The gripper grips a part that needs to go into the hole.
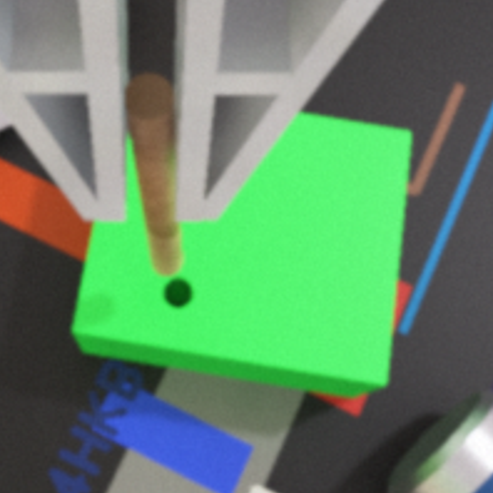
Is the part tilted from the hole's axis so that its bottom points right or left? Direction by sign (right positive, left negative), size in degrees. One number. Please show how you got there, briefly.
Bottom at [166, 260]
50 mm back along its center line: [155, 154]
If it were straight, that would be at [173, 174]
The difference has a component of 18.6 px left
At about 8.37 px/mm, that's 18.6 / 8.37 = 2.2 mm
Its back end leans asin(2.2 / 50) = 3° that way, so its bottom points right
Answer: 3
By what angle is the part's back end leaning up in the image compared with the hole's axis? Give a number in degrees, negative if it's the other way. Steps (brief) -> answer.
Bottom at [166, 260]
50 mm back along its center line: [155, 154]
If it were straight, that would be at [173, 174]
The difference has a component of 19.9 px up in the image
At about 8.0 px/mm, that's 19.9 / 8.0 = 2.5 mm
Its back end leans asin(2.5 / 50) = 3° that way, so its bottom points down in the image
Answer: 3
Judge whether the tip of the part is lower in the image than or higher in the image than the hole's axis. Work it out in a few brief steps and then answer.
Bottom at [166, 260], hole at [178, 292]
Gap along the axis ≈ 19.3 mm
Pushed straight in, it lands at [165, 282]
Its miss has a component of 10.2 px up in the image
Scale that way ≈ 5.41 px/mm
Offset = 10.2 / 5.41 = 1.9 mm
Answer: higher
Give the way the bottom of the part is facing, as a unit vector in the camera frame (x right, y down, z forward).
[0.01, 0.36, 0.93]
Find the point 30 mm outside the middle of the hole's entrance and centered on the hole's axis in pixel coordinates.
[183, 258]
